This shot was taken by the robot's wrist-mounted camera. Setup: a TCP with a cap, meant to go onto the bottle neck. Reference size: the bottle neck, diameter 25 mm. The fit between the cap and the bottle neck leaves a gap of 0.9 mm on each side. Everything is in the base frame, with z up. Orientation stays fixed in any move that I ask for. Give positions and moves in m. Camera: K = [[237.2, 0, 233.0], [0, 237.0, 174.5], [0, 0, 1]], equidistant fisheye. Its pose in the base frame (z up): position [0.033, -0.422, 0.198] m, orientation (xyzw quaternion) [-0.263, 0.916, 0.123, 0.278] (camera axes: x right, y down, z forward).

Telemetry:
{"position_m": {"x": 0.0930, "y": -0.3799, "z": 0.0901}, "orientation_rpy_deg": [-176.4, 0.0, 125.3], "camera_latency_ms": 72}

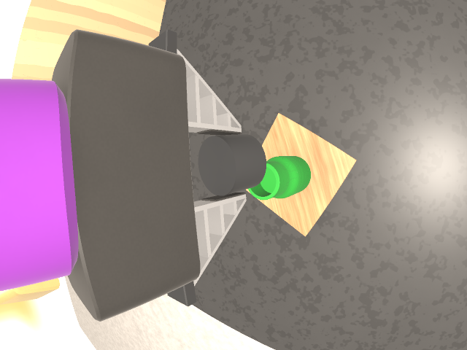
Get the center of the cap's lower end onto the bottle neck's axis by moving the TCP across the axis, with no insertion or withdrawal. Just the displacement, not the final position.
{"x": -0.0073, "y": 0.0117, "z": 0.0000}

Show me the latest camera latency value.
72 ms
